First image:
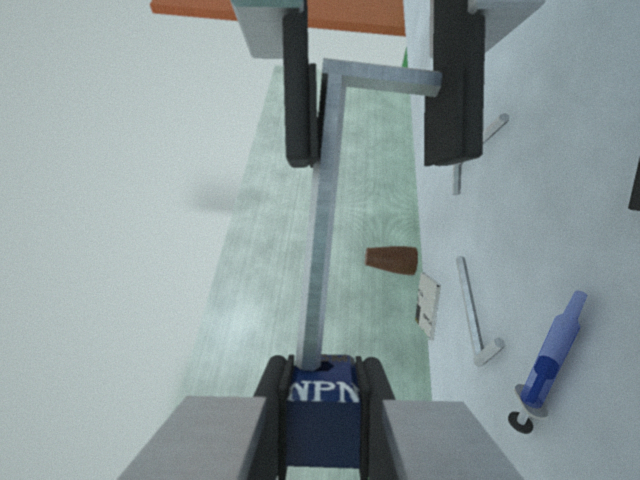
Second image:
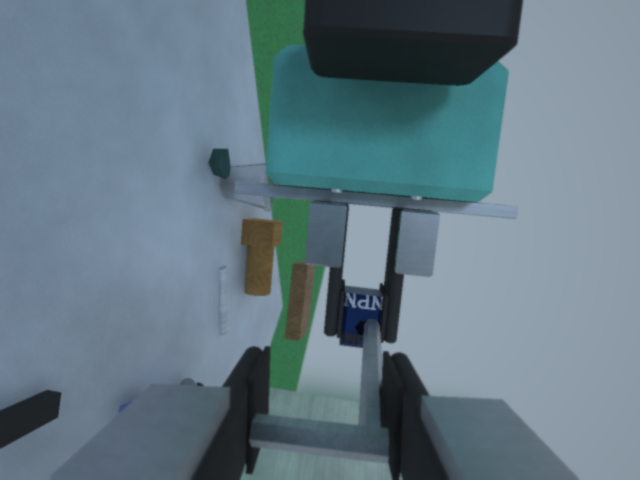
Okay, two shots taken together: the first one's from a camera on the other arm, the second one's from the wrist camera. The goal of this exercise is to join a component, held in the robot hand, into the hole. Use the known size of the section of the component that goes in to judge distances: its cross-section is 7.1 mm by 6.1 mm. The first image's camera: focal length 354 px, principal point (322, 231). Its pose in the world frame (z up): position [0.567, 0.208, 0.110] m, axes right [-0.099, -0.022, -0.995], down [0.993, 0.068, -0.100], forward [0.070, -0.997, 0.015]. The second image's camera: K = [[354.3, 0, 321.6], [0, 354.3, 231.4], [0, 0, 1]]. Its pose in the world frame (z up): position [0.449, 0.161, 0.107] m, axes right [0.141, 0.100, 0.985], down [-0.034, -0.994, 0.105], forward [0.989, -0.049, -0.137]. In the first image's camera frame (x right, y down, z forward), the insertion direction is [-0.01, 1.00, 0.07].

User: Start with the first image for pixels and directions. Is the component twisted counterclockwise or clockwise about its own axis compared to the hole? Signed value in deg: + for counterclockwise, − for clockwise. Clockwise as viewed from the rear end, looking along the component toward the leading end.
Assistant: 4
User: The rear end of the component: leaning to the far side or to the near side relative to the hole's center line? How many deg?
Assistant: 2° to the far side
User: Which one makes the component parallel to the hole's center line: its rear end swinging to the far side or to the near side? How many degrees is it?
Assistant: 2° to the near side
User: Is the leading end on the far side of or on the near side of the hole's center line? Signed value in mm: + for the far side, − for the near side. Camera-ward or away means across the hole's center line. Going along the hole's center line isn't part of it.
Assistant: -2
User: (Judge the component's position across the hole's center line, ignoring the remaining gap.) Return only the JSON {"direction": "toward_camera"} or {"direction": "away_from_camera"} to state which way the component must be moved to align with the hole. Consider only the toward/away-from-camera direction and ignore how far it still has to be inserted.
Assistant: {"direction": "away_from_camera"}
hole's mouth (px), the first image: (320, 365)
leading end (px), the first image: (307, 366)
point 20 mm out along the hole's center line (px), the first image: (321, 296)
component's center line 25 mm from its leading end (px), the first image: (315, 277)
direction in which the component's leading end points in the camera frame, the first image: [-0.09, 1.00, 0.03]
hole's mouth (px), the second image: (363, 328)
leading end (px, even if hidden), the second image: (372, 325)
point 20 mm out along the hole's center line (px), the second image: (366, 343)
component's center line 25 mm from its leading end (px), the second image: (372, 346)
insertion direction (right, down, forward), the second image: [0.06, -0.04, 1.00]
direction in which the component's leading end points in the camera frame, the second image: [0.14, -0.08, 0.99]
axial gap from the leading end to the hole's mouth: 1 mm
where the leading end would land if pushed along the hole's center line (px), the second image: (371, 324)
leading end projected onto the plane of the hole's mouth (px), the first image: (307, 368)
